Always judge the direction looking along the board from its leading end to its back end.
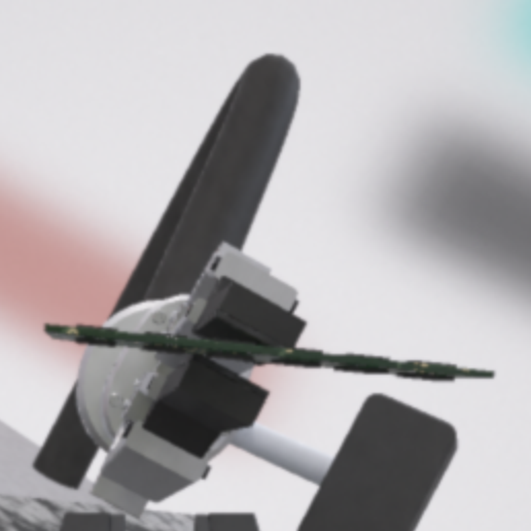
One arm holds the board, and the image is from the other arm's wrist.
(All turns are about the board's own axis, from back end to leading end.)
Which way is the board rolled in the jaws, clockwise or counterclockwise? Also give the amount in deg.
Counterclockwise, 22.4°
